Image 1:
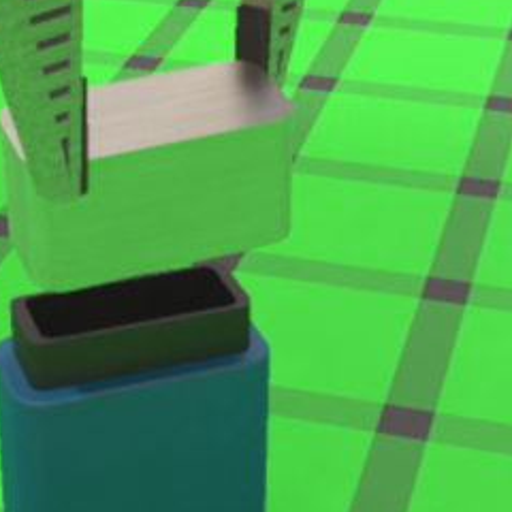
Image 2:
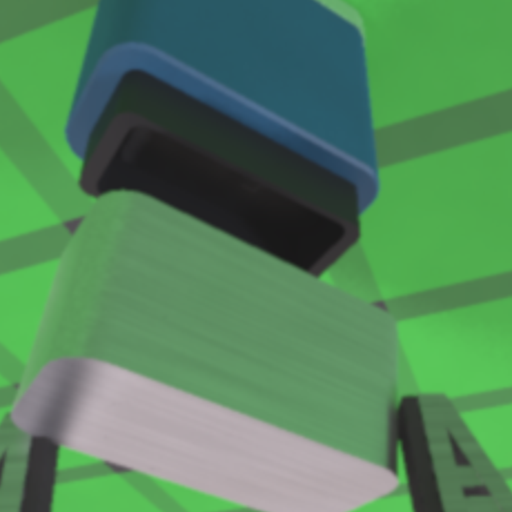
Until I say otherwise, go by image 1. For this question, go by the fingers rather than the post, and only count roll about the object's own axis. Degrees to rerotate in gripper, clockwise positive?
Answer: -31°
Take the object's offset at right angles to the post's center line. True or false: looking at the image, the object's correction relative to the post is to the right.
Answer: False
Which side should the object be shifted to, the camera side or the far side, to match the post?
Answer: The far side, 1 mm.
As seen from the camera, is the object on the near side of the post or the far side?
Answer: near
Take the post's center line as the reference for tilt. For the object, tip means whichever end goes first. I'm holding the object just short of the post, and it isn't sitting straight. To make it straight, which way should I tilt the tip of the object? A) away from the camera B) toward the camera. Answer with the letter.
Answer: B
